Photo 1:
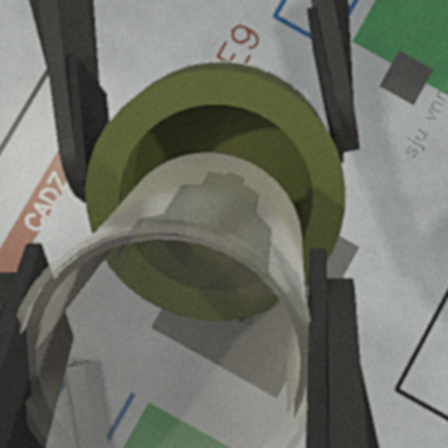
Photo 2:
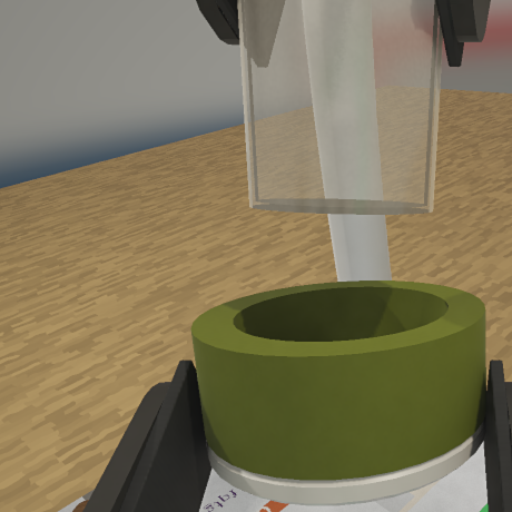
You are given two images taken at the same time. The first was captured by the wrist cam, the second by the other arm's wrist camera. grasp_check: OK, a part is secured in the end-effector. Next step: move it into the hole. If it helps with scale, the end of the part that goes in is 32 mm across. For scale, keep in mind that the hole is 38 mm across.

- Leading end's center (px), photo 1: x=210, y=241
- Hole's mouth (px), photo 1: x=216, y=199
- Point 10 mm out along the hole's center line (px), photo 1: x=213, y=213
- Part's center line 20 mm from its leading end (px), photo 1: x=194, y=287
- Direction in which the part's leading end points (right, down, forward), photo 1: [0.01, -0.25, 0.97]
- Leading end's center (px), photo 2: x=343, y=208
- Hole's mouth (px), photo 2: x=343, y=309
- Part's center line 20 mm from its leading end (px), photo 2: x=343, y=89
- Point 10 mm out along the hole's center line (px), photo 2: x=339, y=254
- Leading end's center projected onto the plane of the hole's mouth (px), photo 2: x=349, y=305
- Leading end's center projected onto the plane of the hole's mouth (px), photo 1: x=216, y=214
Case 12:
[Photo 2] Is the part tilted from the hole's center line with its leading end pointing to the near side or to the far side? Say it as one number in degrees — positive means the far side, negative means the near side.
-1
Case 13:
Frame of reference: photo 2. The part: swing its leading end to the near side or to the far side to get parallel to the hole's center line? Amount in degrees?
1° to the far side
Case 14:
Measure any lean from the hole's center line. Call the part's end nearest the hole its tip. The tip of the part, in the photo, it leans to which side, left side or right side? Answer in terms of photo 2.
left
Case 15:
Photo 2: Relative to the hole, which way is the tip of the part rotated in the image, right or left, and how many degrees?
Left, 4 degrees
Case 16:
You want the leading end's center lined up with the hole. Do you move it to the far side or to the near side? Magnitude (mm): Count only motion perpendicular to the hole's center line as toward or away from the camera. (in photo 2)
2.7 mm to the near side
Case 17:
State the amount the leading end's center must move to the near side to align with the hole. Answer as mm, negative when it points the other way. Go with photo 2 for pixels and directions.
+2.7
